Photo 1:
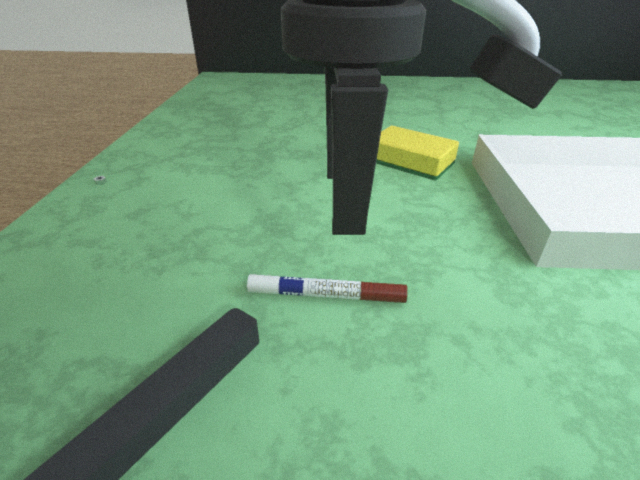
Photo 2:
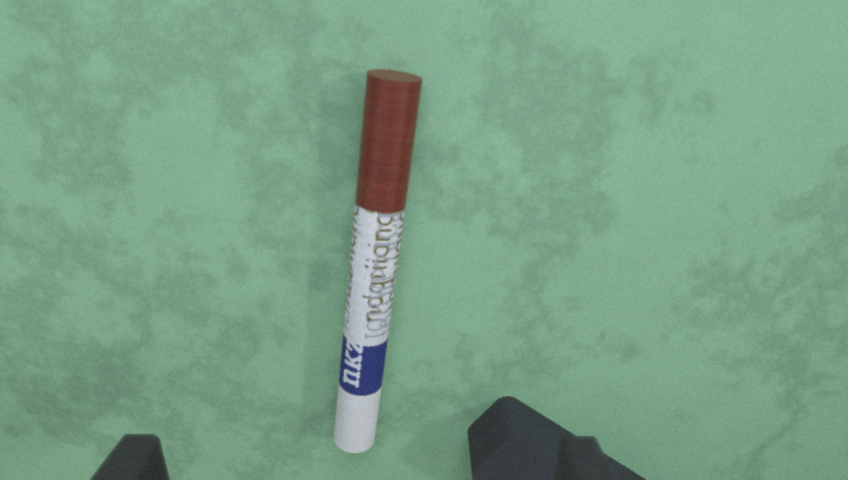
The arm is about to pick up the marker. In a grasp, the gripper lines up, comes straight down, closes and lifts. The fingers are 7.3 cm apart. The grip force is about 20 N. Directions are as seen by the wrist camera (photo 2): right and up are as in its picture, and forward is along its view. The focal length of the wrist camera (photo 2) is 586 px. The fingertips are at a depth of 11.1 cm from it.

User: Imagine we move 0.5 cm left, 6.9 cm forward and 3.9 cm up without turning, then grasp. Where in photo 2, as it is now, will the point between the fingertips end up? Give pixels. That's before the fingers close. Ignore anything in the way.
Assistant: [368, 260]

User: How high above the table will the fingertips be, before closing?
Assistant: 2.2 cm

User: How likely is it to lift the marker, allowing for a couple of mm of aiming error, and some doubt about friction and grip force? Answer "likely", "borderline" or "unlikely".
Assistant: unlikely

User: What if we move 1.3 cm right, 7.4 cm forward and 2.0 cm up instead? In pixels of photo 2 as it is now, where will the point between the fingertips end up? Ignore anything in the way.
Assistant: [428, 320]

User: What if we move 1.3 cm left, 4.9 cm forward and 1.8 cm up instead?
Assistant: [335, 340]

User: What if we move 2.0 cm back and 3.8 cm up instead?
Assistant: [348, 285]

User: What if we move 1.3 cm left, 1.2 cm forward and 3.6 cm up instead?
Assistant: [307, 285]

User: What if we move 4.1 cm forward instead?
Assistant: [378, 414]
